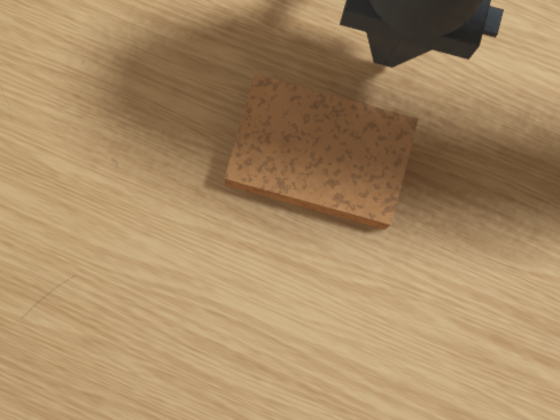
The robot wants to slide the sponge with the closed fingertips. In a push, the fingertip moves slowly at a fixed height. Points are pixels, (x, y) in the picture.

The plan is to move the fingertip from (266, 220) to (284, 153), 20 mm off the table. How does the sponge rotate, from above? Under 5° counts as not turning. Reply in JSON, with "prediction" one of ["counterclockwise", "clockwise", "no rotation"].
{"prediction": "clockwise"}
